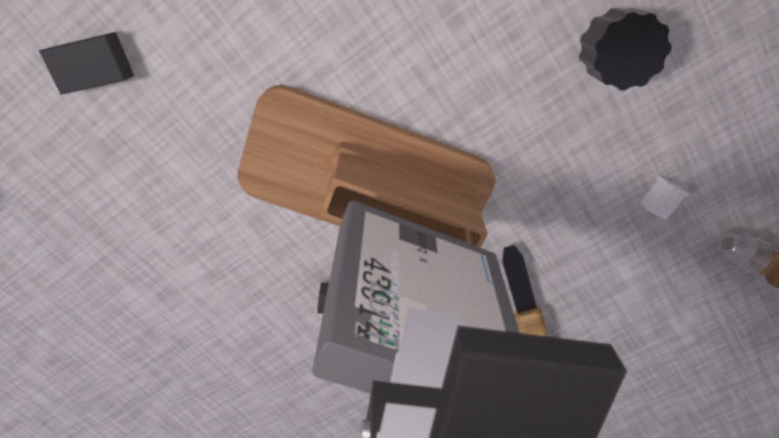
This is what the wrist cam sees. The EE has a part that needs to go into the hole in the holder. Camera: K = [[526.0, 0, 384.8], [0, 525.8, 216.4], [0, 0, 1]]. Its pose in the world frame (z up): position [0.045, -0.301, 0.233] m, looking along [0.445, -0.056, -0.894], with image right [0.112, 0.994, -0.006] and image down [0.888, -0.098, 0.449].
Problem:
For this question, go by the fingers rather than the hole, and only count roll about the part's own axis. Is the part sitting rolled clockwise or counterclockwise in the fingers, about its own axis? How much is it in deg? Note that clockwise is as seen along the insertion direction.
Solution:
14 deg clockwise

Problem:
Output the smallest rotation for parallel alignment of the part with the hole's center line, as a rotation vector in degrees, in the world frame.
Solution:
[-1, -2, 0]

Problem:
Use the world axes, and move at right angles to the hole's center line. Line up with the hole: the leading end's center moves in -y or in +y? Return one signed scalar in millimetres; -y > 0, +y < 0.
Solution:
+5

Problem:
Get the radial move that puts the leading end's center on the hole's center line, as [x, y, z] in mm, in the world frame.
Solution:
[-2.0, -5.1, 0.0]

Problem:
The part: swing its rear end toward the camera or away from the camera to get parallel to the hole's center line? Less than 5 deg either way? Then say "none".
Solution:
none

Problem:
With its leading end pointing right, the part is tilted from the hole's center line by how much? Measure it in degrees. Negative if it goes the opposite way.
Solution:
+1

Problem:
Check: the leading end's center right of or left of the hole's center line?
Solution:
right

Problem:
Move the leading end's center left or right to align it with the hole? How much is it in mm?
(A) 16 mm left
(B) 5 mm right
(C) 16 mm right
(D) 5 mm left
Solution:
D

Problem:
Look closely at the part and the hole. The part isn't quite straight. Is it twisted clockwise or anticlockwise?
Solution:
clockwise

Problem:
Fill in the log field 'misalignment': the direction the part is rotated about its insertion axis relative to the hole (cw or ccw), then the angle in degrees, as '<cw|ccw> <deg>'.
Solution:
cw 2

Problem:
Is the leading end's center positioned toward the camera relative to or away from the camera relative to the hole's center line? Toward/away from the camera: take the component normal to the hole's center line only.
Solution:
away

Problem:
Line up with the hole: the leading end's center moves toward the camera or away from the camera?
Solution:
toward

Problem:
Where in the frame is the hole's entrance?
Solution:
x=404, y=224

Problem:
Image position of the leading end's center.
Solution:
x=419, y=240

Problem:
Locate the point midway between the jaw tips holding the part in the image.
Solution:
x=424, y=349

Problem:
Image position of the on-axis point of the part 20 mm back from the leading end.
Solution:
x=421, y=270

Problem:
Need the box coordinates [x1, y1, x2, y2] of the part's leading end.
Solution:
[338, 198, 498, 278]

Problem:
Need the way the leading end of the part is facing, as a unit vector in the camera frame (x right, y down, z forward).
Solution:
[0.02, -0.48, 0.88]

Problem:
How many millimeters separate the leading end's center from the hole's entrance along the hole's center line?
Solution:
11 mm

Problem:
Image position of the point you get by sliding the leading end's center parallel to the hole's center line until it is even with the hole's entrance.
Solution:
x=417, y=227

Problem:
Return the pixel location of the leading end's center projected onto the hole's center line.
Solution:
x=405, y=236

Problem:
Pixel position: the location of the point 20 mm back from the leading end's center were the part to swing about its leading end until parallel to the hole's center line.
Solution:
x=422, y=268
